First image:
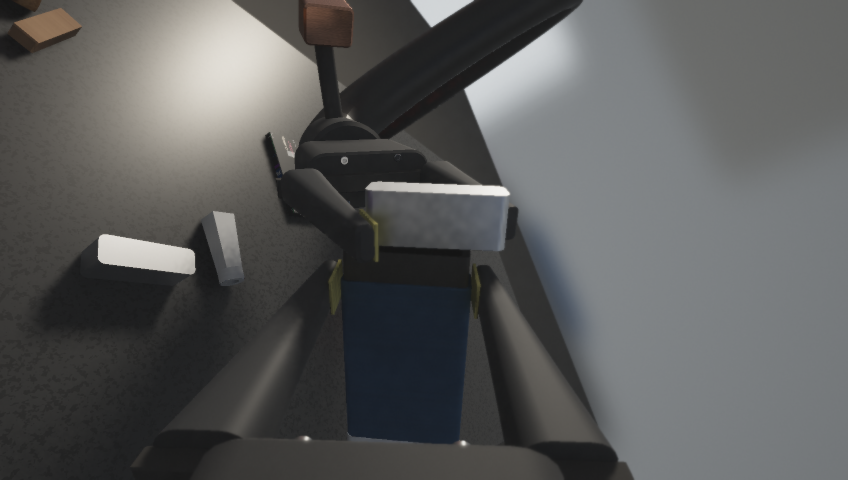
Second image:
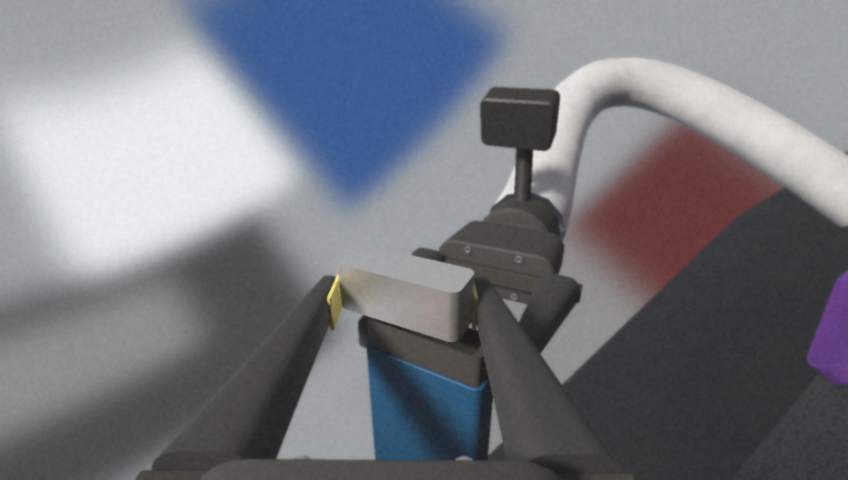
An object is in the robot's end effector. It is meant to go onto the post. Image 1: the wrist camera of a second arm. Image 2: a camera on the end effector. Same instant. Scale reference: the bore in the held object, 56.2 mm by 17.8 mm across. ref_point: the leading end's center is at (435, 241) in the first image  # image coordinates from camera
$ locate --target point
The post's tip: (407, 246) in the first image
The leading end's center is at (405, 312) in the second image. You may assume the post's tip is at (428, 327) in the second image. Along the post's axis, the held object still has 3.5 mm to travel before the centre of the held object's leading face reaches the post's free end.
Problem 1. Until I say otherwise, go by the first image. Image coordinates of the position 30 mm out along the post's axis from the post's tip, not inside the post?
(408, 179)
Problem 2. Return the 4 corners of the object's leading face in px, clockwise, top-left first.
(372, 231), (498, 237), (505, 252), (364, 245)
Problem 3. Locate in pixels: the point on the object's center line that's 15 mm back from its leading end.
(436, 207)
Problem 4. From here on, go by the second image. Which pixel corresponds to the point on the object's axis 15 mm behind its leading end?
(403, 283)
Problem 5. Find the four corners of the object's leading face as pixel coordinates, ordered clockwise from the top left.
(338, 307), (364, 286), (475, 317), (456, 345)
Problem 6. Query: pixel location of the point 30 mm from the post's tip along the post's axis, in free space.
(428, 265)
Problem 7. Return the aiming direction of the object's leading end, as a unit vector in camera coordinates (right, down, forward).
[0.02, 0.90, 0.43]
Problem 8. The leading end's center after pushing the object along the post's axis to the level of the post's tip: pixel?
(405, 318)
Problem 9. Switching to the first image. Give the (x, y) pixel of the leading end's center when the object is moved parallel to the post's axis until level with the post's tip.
(434, 248)
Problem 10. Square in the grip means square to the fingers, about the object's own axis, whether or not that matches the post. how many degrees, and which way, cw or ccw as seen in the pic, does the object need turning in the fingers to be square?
27° ccw
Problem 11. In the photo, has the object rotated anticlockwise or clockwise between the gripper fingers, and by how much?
It has rotated 27° clockwise between the fingers.
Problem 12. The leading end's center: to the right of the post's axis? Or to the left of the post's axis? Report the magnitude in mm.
12.0 mm right
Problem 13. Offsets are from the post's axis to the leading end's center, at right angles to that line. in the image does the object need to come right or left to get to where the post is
left
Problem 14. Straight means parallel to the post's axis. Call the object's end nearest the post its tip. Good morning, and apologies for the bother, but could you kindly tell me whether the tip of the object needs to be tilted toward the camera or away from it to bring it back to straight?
Away
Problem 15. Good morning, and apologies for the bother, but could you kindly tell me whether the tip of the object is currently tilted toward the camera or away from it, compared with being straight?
Toward
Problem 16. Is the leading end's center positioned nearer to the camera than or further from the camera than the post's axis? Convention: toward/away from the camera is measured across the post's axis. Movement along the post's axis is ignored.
Nearer
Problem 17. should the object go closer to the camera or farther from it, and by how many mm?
farther from the camera, 1.3 mm
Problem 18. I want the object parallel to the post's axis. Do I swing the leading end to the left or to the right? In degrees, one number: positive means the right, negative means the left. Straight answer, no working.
0
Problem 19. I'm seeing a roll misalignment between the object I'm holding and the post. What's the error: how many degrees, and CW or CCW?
2° CCW
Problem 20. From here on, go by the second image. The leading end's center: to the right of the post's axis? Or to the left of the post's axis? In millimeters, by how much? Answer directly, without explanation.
10.2 mm left
